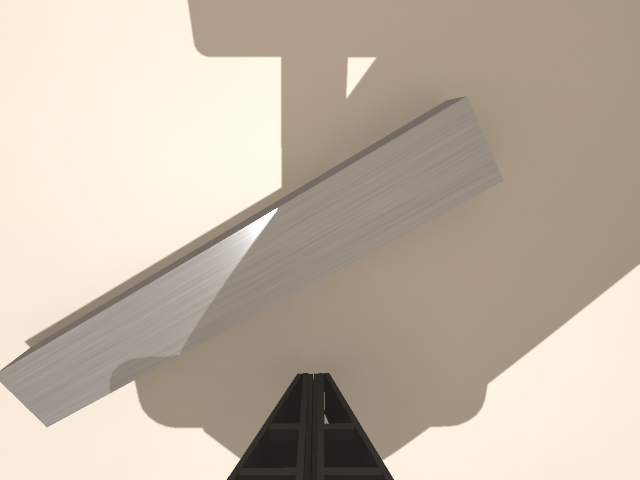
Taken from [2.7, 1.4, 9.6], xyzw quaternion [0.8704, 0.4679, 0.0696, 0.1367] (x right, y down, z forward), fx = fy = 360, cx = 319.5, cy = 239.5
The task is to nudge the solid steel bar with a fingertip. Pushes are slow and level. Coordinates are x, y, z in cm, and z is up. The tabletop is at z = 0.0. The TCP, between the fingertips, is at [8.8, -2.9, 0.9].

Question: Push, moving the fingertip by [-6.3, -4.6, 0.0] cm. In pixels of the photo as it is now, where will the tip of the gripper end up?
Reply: [42, 310]

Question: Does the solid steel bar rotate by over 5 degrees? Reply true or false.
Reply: true

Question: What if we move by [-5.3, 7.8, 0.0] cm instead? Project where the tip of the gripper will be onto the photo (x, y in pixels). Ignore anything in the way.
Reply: [478, 64]

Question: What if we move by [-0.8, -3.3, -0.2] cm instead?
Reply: [211, 421]
